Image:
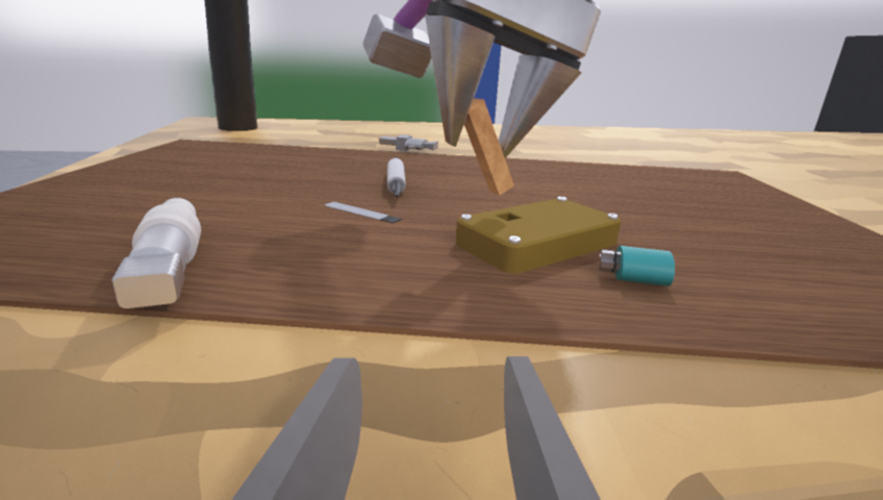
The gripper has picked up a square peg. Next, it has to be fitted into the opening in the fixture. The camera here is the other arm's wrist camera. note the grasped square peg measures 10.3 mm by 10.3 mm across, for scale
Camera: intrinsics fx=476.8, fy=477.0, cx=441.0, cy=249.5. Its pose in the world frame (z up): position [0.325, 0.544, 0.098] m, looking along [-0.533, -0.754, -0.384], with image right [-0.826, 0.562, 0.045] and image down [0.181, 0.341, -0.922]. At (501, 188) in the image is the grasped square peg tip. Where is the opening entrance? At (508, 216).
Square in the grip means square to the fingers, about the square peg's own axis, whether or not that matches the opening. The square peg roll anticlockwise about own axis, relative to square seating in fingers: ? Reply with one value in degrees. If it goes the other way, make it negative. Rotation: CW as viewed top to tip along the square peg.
-1.9
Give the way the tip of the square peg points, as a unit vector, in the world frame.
[-0.44, 0.10, -0.89]
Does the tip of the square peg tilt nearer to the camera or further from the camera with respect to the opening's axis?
Further
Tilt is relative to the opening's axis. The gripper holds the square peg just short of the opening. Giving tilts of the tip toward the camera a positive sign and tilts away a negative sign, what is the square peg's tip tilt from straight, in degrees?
-14.1°
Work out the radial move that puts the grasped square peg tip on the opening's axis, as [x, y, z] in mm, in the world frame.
[-0.8, 6.5, 0.0]
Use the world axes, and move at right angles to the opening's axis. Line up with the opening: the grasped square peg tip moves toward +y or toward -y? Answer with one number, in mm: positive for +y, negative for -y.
6.5
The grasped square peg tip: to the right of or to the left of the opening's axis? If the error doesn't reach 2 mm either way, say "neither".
Left
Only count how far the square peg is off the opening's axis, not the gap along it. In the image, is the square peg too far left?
Yes
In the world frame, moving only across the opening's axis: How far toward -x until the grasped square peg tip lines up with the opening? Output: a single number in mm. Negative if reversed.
0.8
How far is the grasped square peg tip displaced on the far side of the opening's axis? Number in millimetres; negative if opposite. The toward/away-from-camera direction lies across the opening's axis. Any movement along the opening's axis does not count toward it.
4.2
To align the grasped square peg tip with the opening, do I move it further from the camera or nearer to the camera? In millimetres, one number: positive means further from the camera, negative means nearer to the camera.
-4.2
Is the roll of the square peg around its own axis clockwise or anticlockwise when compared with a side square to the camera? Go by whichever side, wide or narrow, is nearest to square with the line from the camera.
Anticlockwise
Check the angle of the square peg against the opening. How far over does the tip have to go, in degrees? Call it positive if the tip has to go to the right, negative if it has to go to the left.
-22.8°
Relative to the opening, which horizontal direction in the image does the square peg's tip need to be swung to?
Left
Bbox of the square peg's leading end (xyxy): [489, 182, 514, 195]
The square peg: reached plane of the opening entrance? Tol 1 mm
No
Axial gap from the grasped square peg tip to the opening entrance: 14.4 mm
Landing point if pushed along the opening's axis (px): (499, 213)
